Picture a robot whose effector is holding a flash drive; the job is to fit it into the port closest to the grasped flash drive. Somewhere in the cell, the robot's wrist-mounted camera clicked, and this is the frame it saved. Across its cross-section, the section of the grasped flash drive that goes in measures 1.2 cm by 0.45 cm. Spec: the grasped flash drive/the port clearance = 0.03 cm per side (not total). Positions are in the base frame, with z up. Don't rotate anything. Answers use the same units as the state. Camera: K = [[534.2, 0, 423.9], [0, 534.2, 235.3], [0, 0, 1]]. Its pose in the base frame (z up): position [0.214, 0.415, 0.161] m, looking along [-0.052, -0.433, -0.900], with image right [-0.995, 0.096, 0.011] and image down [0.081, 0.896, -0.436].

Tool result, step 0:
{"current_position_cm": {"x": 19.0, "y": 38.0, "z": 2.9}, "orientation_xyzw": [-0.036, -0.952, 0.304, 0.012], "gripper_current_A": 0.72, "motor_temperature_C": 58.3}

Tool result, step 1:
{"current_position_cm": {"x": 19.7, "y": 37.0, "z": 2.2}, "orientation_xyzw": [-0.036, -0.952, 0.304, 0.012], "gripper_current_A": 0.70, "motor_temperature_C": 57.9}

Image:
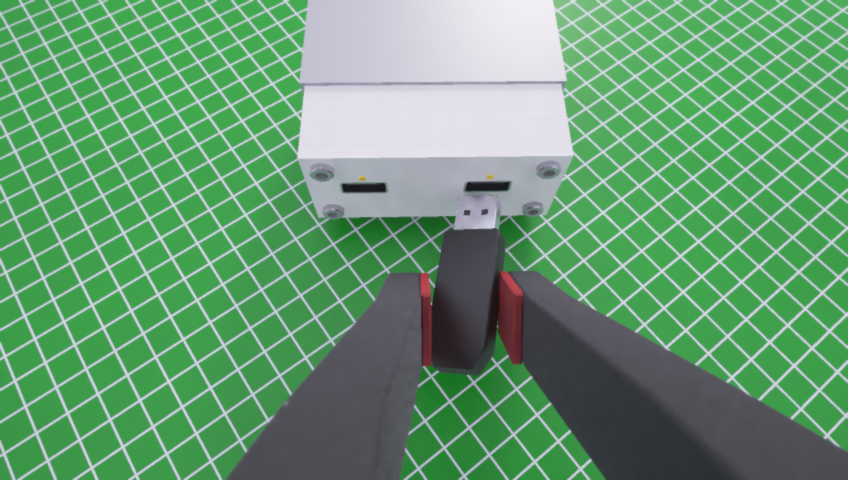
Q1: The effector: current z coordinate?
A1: 2.2 cm
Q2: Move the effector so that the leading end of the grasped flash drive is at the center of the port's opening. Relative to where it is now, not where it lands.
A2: {"x": -0.2, "y": -0.2, "z": 0.3}
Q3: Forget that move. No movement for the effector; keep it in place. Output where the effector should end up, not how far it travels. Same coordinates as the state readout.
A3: {"x": 19.7, "y": 37.0, "z": 2.2}
